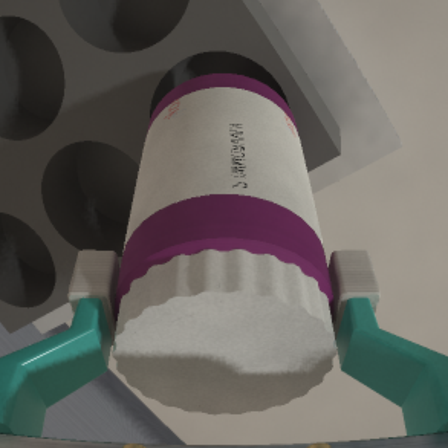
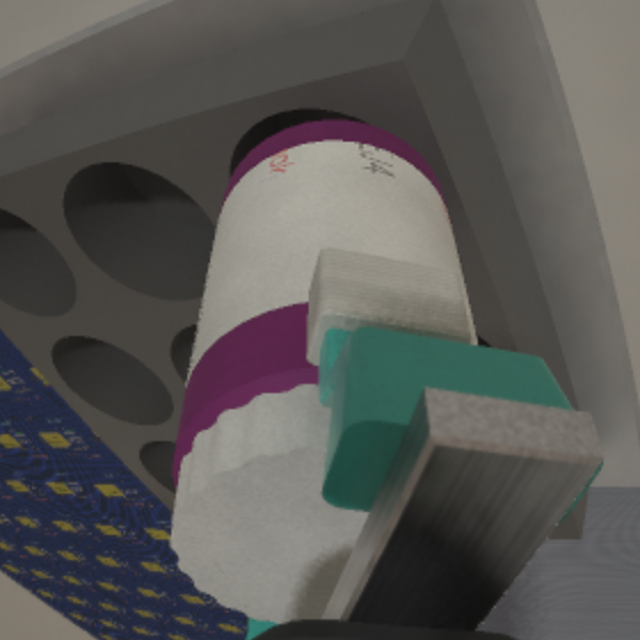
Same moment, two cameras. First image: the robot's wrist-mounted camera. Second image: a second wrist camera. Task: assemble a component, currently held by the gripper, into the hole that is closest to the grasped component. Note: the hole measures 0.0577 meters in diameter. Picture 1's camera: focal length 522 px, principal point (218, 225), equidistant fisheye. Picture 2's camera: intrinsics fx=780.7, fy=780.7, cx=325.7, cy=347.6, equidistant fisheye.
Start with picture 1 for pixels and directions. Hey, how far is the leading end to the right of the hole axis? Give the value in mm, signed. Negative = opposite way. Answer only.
3.4
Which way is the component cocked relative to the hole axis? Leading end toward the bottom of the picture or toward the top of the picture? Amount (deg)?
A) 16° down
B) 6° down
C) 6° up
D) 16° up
D
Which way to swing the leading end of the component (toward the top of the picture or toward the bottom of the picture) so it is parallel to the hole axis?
down
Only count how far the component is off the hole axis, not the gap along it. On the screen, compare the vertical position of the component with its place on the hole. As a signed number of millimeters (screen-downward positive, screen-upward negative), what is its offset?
+3.4 mm
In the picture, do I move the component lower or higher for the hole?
Move it higher in the picture.
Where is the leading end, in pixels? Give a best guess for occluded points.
(222, 138)
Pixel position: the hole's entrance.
(218, 123)
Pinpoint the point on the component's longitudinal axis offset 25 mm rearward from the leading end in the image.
(222, 177)
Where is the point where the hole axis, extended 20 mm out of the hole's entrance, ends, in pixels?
(206, 137)
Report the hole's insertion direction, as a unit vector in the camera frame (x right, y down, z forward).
[0.21, -0.43, 0.88]
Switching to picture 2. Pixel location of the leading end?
(333, 217)
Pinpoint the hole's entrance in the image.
(329, 201)
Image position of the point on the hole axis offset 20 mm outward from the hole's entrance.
(305, 250)
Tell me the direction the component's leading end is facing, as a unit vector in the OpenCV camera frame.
[0.00, -0.67, 0.75]
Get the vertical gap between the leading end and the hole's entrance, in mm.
9.1
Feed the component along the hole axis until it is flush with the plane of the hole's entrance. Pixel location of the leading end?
(344, 195)
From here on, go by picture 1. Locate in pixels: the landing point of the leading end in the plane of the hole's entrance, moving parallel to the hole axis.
(227, 132)
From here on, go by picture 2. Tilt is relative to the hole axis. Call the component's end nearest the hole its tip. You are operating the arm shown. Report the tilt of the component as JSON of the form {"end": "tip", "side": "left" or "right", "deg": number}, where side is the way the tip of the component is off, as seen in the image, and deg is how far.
{"end": "tip", "side": "left", "deg": 13}
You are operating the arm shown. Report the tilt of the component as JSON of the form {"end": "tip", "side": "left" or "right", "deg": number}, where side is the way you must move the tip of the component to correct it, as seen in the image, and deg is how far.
{"end": "tip", "side": "right", "deg": 13}
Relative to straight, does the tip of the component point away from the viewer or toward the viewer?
away
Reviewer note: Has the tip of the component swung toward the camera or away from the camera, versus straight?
The tip has swung 15° away from the camera.
